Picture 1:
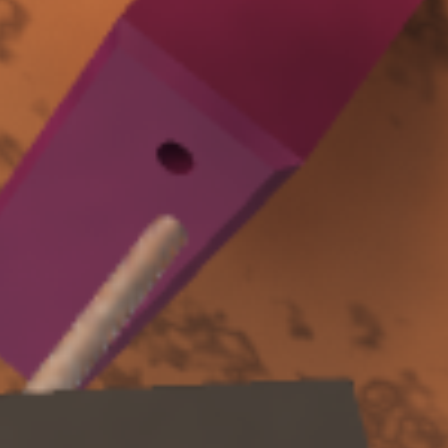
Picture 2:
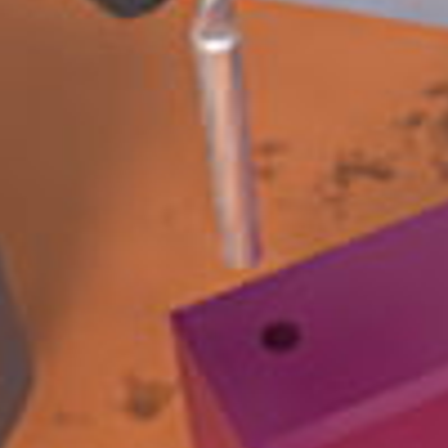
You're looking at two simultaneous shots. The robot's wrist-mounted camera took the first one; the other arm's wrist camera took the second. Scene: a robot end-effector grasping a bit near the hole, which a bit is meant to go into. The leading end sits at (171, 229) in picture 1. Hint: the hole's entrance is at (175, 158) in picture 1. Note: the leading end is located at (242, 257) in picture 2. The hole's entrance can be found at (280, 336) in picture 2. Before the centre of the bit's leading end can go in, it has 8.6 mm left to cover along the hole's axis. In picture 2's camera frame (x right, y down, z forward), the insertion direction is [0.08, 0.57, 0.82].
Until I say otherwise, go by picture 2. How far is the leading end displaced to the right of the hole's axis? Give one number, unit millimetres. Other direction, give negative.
-2.9
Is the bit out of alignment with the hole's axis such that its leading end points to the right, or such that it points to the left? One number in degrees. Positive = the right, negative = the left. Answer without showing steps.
0
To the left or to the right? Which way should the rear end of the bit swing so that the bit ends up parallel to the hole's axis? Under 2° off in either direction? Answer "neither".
neither
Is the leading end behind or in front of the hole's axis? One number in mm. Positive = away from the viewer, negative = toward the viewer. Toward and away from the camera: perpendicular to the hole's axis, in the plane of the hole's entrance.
3.0
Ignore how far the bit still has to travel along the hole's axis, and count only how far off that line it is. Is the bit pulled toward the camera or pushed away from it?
pushed
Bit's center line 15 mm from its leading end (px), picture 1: (92, 333)
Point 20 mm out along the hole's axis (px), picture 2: (267, 191)
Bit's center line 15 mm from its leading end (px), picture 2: (228, 140)
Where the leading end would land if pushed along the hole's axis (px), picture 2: (249, 316)
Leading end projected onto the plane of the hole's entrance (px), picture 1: (213, 173)
